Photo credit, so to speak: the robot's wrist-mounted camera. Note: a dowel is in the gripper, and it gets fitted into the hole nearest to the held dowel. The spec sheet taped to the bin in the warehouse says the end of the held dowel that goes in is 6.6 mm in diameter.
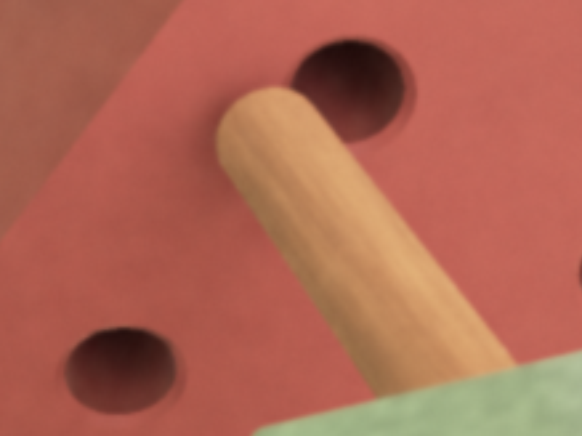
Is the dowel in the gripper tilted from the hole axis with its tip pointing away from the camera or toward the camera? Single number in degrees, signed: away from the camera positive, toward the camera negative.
1
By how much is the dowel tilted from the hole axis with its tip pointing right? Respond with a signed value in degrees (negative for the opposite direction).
-11
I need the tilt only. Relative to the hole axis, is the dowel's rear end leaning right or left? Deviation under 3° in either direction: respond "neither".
right
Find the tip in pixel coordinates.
(268,138)
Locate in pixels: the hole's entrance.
(349,98)
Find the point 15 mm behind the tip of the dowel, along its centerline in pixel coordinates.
(353,254)
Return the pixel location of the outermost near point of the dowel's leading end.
(253,92)
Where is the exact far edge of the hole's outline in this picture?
(363,146)
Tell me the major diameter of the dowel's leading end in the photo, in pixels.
108
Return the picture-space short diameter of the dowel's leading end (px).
94
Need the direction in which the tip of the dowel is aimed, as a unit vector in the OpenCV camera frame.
[-0.44, -0.52, 0.73]
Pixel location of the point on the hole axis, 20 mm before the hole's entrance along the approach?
(412,274)
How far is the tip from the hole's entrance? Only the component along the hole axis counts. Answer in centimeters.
0.29 cm
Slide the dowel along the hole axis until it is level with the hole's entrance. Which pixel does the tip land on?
(262,115)
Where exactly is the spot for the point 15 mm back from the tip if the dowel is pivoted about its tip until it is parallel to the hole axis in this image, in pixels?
(306,273)
